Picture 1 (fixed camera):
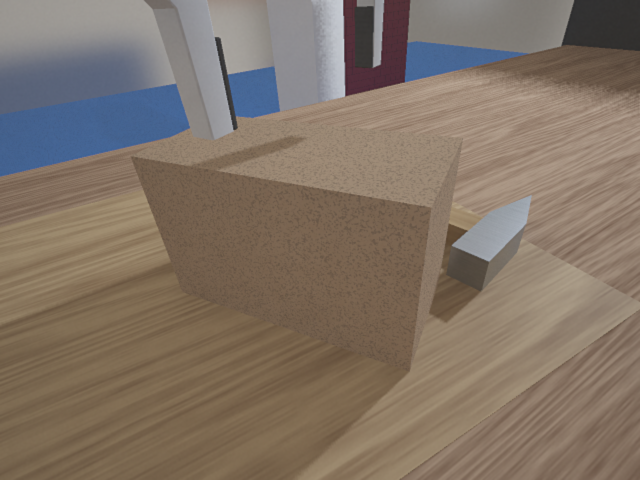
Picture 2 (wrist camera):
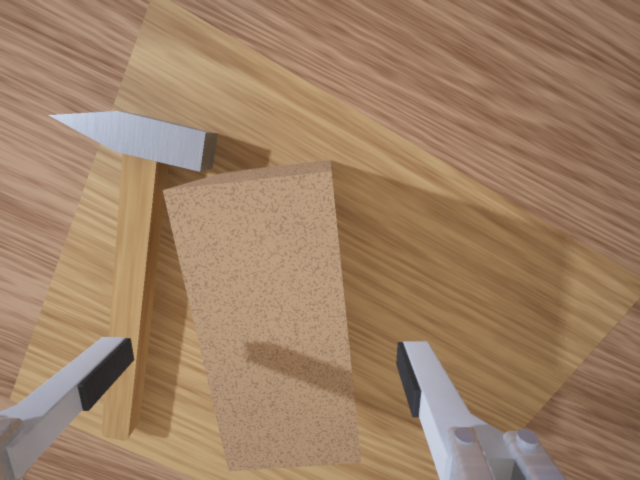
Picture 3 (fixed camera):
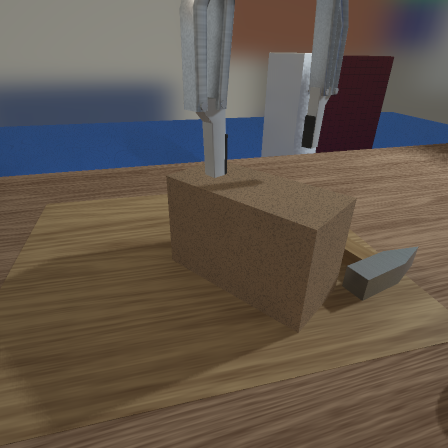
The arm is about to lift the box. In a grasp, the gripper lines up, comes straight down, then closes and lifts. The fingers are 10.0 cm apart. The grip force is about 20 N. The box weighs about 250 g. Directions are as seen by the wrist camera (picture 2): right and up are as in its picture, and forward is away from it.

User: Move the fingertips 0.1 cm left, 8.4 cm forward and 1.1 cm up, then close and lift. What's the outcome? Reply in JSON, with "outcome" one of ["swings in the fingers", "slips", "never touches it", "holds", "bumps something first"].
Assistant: {"outcome": "holds"}
